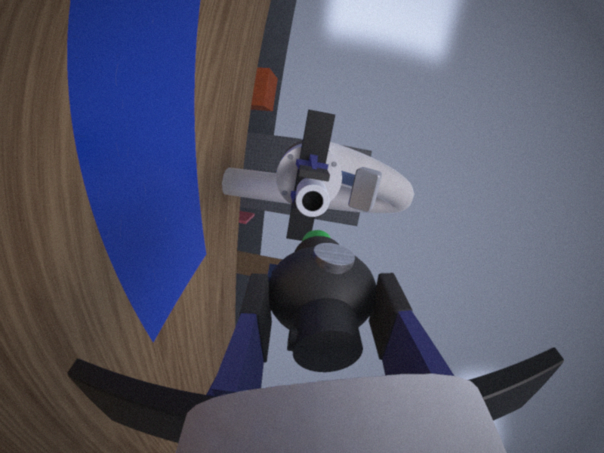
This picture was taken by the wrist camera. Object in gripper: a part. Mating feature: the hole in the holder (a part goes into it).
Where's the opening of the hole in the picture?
[312, 201]

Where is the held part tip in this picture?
[316, 242]

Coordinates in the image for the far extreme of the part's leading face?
[318, 254]

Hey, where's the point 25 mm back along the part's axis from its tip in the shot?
[320, 273]

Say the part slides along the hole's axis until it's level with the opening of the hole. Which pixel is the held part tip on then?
[312, 203]

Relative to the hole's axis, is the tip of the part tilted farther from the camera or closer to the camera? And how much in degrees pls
0°

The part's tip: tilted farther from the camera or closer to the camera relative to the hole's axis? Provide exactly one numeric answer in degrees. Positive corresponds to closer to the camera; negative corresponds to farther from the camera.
0

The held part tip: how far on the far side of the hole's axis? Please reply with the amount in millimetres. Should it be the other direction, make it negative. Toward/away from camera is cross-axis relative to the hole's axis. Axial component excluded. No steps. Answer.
1.6

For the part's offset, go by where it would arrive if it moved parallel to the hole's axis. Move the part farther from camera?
No
